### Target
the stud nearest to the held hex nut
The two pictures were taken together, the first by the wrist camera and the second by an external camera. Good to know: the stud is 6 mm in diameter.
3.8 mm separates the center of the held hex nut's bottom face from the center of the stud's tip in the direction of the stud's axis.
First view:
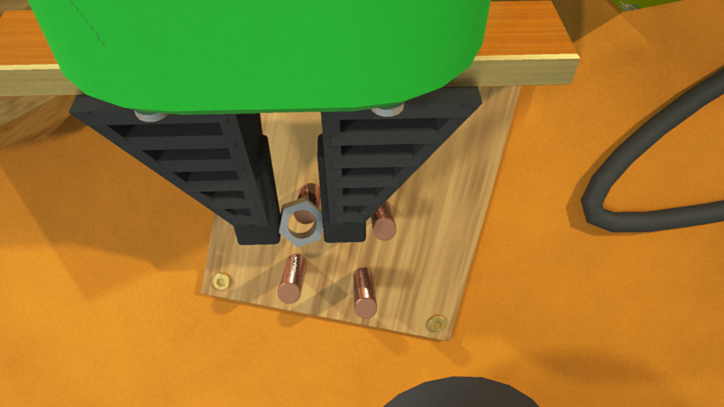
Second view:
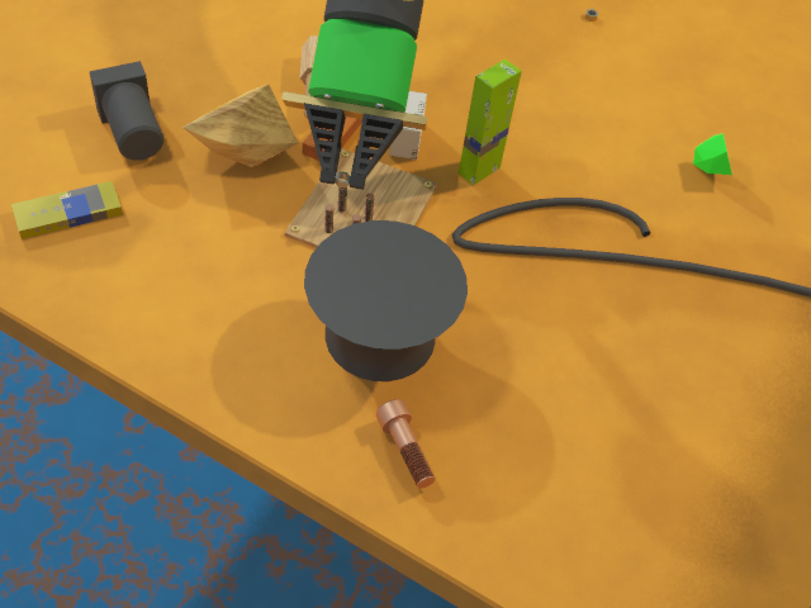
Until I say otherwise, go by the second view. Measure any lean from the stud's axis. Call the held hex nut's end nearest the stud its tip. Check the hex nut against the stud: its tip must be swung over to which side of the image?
Right

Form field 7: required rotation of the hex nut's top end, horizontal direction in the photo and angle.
Left, 10°
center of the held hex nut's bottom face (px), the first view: [300, 219]
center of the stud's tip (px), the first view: [305, 213]
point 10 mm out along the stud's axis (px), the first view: [302, 224]
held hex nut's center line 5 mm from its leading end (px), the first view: [302, 224]
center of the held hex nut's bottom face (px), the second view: [341, 182]
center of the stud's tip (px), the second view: [343, 186]
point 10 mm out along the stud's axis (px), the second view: [343, 175]
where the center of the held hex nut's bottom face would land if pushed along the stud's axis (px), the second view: [341, 186]
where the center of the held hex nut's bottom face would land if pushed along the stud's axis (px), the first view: [301, 215]
